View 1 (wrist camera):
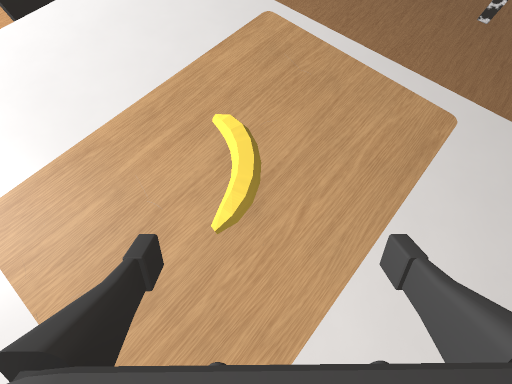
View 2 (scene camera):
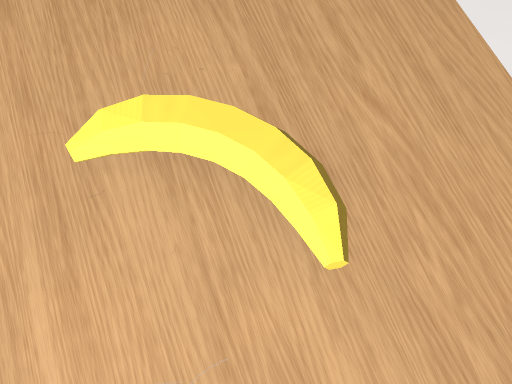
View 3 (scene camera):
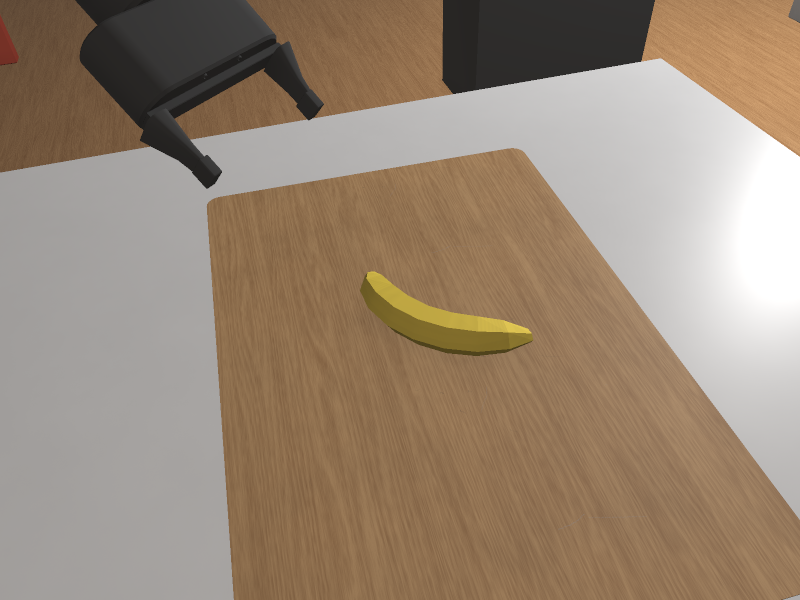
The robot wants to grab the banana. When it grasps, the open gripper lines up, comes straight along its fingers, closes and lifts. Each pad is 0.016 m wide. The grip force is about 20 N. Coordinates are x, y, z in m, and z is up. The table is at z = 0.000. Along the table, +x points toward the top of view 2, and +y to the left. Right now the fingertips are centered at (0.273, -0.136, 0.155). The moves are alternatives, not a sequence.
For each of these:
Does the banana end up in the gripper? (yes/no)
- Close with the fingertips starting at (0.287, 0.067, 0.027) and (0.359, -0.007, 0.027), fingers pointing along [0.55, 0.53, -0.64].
no
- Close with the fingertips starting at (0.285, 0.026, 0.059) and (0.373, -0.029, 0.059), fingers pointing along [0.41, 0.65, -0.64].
no
